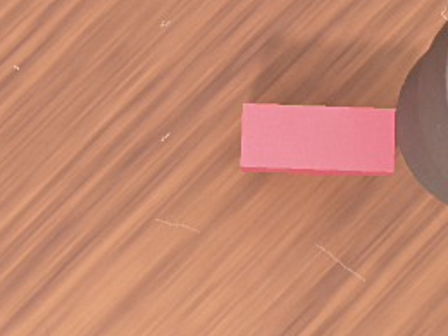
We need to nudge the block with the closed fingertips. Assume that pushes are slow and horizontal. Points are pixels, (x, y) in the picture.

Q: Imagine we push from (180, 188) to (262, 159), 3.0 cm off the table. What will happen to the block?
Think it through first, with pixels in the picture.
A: In the picture, it goes mostly right.
The center of mass is at (315, 141).
The push's line passes through the center of mass.
Pushing right, through the center of mass, slides it with almost no turn.
Answer: It slides along with almost no turn.
